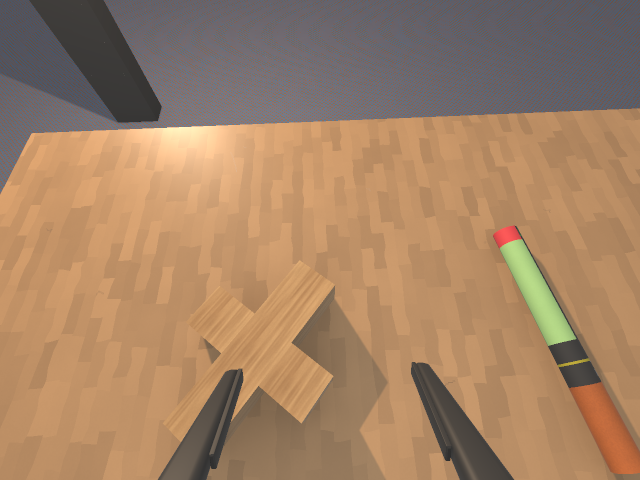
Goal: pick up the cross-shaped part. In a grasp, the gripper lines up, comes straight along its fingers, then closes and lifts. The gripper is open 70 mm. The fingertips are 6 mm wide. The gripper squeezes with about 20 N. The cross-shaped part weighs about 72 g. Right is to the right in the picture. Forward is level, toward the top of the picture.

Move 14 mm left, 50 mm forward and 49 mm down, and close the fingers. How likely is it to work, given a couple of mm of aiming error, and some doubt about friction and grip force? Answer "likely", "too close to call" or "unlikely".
unlikely

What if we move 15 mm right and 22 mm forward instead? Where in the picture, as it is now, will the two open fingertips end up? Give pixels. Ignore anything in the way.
[281, 320] and [437, 314]

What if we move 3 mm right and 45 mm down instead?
[267, 382] and [397, 377]

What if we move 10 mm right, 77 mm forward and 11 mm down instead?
[281, 226] and [407, 221]

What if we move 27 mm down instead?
[255, 379] and [398, 374]

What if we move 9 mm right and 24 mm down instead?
[272, 378] and [418, 373]

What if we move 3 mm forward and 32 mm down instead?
[258, 374] and [396, 369]

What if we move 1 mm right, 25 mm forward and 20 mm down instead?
[258, 325] and [397, 320]
